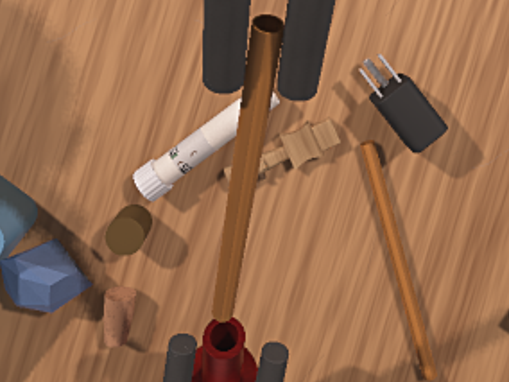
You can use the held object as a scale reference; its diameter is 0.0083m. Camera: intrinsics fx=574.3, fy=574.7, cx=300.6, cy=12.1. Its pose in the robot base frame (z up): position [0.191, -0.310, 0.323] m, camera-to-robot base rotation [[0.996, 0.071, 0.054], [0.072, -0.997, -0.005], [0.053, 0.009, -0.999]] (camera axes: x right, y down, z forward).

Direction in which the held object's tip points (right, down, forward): [-0.16, 0.81, 0.56]
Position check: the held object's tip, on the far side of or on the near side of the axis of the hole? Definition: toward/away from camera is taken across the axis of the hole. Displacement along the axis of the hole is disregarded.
Far side
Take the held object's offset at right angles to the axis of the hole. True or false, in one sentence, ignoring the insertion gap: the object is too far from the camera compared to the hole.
True, it is too far from the camera.
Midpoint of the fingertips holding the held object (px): (260, 83)
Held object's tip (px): (222, 311)
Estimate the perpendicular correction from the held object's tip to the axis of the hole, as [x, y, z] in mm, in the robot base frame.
[1.5, -2.1, 3.0]
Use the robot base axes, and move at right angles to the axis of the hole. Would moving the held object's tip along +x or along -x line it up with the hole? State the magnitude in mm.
+x, 1 mm
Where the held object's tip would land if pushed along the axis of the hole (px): (221, 326)
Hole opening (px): (224, 336)
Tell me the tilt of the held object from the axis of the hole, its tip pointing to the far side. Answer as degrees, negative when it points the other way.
0
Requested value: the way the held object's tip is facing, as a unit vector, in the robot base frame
[-0.07, -0.83, -0.56]
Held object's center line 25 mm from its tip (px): (228, 274)
